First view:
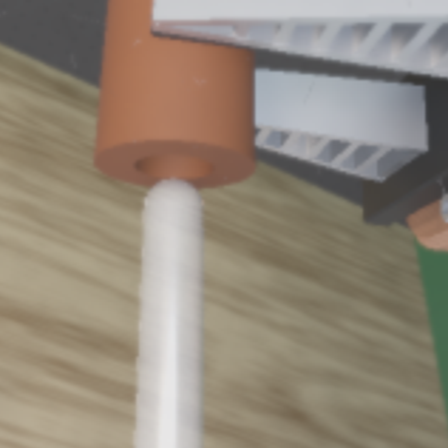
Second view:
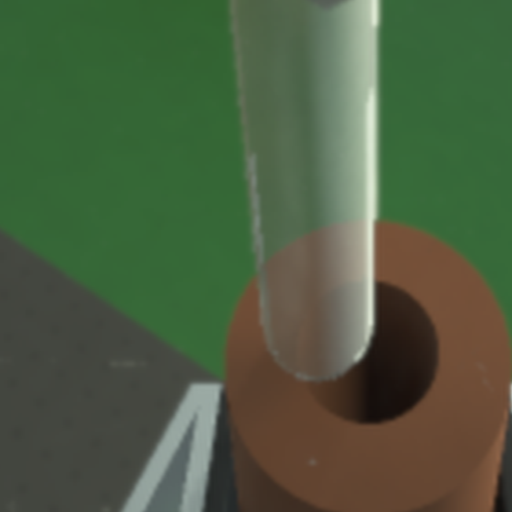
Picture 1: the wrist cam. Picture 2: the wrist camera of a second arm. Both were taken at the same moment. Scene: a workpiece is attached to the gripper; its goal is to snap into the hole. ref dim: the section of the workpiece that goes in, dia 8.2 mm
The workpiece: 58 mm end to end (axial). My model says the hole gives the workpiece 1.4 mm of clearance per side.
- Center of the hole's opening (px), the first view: (174, 167)
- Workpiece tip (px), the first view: (174, 180)
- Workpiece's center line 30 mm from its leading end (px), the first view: (169, 418)
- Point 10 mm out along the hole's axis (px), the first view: (171, 241)
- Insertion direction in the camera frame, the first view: [0.04, -0.91, 0.42]
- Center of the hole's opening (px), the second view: (368, 347)
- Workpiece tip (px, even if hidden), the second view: (319, 346)
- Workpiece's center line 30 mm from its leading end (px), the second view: (306, 61)
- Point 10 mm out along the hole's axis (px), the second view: (370, 265)
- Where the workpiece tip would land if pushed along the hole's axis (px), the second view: (319, 351)
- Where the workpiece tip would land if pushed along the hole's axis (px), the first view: (174, 175)
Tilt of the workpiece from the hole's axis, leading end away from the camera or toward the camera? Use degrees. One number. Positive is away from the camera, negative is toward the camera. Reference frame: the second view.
1
